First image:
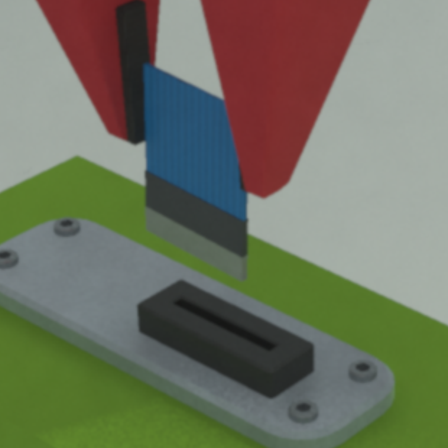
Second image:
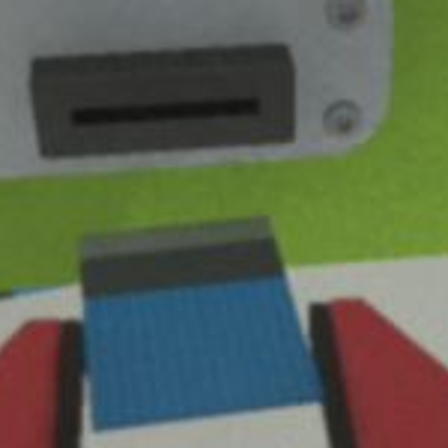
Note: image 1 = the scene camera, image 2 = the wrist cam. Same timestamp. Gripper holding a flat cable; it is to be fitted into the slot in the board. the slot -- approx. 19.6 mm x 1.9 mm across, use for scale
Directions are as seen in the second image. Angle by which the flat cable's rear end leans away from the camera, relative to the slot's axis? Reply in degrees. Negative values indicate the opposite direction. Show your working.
If it were straight, the flat cable would be seen about 35° from end-on
It's seen about 35° from end-on
Its rear end leans 35 - 35 = 0°
Answer: 0

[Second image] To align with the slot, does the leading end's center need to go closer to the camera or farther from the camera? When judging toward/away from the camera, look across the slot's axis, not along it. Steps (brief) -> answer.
The second image: leading end at x=174, y=228, slot at x=166, y=113
The first image: leading end at x=195, y=253, slot at x=224, y=322
Let g be the gap along the axis, d the offset away from the second image's camera, and s the offset to the right in the second image
s ≈ -0.2 mm
In the second image it looks 11.2 mm out along the axis: 0.49 g + 0.87 d = 11.2
In the first image it looks 10.0 mm out along the axis: 0.83 g - 0.4 d - 0.39 s = 10.0
Solving: g = 14.3 mm, d = 4.8 mm
Answer: Closer

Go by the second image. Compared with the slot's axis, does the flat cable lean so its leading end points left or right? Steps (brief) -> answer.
Leading end at x=174, y=228
20 mm back along its center line: x=199, y=360
If it were straight, that would be at x=185, y=362
The difference has a component of 13.5 px right
At about 11.86 px/mm, that's 13.5 / 11.86 = 1.1 mm
Its rear end leans asin(1.1 / 20) = 3° that way, so its leading end points left
Answer: Left

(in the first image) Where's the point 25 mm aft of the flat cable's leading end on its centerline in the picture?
x=195, y=99

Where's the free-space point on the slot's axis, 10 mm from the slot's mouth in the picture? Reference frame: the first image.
x=221, y=265

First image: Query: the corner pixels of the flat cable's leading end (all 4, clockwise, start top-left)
x=145, y=229, x=151, y=227, x=247, y=278, x=241, y=281

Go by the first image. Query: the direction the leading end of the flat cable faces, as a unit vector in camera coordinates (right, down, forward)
[-0.10, 0.80, 0.59]

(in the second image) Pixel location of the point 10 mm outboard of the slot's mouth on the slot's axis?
x=170, y=163

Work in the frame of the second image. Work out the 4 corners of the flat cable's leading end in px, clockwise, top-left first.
x=76, y=234, x=268, y=214, x=268, y=223, x=78, y=243

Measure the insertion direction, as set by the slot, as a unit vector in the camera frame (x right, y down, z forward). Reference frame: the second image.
[-0.14, -0.60, 0.78]

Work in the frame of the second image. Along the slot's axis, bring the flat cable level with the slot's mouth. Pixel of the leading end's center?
x=167, y=154

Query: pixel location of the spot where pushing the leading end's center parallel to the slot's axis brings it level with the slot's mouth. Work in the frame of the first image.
x=200, y=336
